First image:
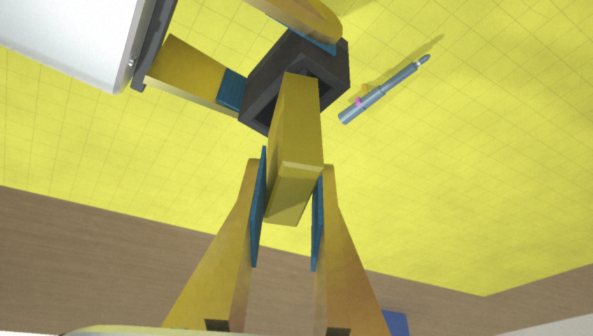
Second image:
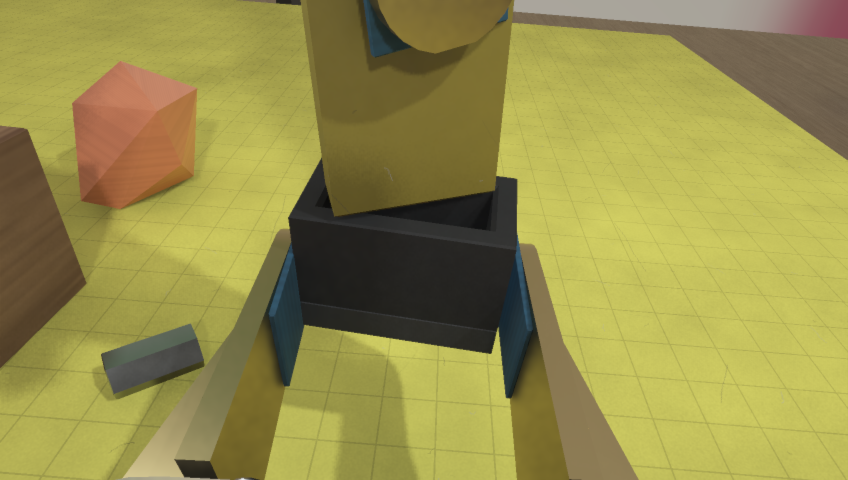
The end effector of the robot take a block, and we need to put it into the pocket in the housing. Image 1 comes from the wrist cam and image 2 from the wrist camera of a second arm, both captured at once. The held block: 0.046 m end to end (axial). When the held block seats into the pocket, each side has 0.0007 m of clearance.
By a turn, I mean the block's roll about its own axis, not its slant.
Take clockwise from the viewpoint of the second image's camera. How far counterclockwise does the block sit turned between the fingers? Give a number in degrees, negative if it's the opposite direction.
-11.0

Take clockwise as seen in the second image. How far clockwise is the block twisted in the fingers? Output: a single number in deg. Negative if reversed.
11.0
